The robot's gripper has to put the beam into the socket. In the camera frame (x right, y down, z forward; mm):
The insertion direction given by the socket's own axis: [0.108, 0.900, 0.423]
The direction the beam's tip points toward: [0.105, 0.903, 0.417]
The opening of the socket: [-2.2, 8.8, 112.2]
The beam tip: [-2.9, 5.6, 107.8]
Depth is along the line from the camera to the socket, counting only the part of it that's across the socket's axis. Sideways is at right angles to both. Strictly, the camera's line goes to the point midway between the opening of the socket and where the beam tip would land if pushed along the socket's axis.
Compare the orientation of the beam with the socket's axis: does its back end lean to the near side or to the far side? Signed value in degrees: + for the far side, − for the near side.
+0.4
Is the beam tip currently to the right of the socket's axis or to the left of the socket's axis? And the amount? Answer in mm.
left, 0.3 mm
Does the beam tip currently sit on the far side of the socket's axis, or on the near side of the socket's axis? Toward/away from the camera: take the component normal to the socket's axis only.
near side
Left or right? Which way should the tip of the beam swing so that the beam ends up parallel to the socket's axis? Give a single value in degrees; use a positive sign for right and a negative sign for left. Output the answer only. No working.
+0.2
